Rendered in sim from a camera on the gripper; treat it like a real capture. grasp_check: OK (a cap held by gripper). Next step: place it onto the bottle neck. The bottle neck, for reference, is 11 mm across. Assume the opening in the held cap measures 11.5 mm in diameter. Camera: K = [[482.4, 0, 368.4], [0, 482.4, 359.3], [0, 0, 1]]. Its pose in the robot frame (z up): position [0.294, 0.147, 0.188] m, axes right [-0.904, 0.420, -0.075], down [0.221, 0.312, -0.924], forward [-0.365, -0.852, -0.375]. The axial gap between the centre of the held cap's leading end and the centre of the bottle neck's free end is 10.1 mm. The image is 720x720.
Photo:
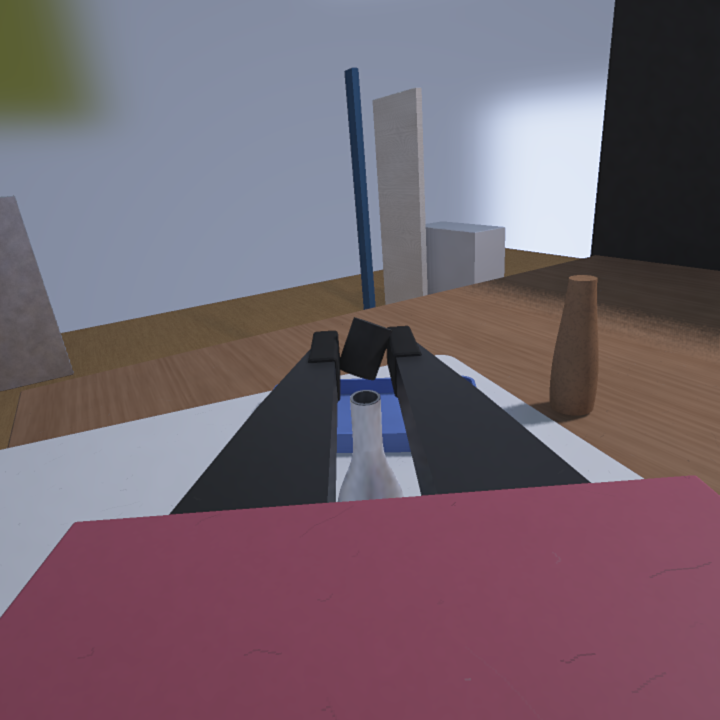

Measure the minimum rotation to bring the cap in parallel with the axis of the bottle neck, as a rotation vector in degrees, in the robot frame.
[-8, 28, -2]
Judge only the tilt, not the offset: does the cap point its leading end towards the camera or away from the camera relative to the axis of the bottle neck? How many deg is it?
19° towards
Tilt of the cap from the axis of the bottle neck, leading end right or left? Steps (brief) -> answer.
Leading end at (356, 373)
10 mm back along its center line: (365, 346)
If it were straight, that would be at (354, 347)
The difference has a component of 11.1 px right
At about 2.93 px/mm, that's 11.1 / 2.93 = 3.8 mm
Its rear end leans asin(3.8 / 10) = 22° that way, so its leading end points left
So: Left
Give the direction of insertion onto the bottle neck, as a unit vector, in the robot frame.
[0.00, -0.07, -1.00]
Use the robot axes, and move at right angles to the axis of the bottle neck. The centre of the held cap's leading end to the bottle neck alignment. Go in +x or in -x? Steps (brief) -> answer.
Move right ≈ 2.8 mm, along [-0.92, 0.38, -0.03]
Move away from the camera ≈ 0.7 mm, along [-0.38, -0.92, 0.07]
x: 2.8 × -0.92 + 0.7 × -0.38 = -2.8 mm
So: -x
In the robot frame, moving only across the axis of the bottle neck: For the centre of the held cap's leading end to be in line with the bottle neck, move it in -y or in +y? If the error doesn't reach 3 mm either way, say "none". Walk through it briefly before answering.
Move right ≈ 2.8 mm, along [-0.92, 0.38, -0.03]
Move away from the camera ≈ 0.7 mm, along [-0.38, -0.92, 0.07]
y: 2.8 × 0.38 + 0.7 × -0.92 = 0.4 mm
So: none
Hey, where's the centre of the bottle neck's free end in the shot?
(365, 397)
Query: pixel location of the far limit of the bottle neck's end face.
(364, 389)
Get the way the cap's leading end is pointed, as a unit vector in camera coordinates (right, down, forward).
[-0.33, 0.94, 0.11]
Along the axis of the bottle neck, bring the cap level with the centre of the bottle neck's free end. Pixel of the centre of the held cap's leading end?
(357, 398)
